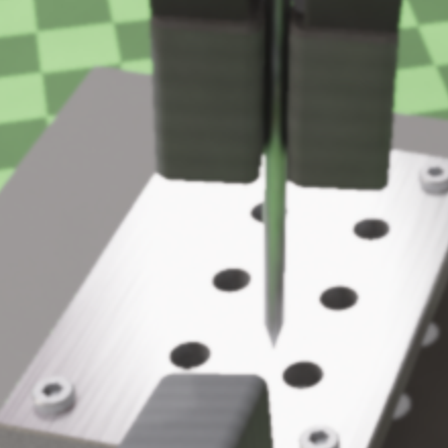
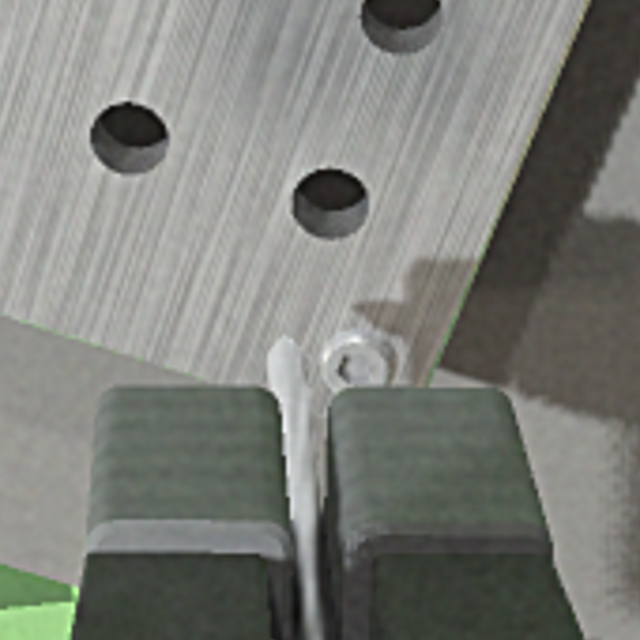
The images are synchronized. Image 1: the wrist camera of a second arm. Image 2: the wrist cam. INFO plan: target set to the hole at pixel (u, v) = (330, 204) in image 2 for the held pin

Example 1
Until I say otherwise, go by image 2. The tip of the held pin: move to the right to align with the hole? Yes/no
Yes

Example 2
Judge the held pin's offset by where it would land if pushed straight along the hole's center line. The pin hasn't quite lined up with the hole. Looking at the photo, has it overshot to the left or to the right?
It has overshot to the left.

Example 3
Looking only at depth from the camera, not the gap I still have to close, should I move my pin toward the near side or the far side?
Toward the near side.

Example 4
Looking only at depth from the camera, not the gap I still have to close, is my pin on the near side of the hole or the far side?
It's on the far side.

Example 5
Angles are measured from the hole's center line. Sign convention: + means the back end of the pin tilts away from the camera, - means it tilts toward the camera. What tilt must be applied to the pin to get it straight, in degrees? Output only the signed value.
+6

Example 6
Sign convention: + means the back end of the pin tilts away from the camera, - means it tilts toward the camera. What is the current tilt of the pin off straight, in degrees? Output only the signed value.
-6

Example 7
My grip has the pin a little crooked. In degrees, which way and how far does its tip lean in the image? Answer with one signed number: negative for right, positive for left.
5°

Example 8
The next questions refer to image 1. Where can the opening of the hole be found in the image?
(302, 374)

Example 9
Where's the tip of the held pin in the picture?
(273, 349)

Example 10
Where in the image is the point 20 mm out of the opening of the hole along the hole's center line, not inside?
(288, 247)

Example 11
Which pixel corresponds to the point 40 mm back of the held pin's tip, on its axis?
(277, 26)

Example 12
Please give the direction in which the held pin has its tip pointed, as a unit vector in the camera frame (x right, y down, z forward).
[-0.13, 0.77, 0.62]

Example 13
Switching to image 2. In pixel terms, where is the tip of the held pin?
(284, 337)

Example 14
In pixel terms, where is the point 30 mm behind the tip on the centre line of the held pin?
(304, 549)

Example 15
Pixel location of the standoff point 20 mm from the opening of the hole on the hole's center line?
(315, 344)

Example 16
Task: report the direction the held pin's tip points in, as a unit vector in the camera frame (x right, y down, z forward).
[0.00, -0.41, 0.91]

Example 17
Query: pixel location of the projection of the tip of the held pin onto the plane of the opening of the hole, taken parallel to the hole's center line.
(292, 272)

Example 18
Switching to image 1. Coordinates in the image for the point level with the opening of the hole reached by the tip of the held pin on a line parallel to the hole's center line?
(281, 407)
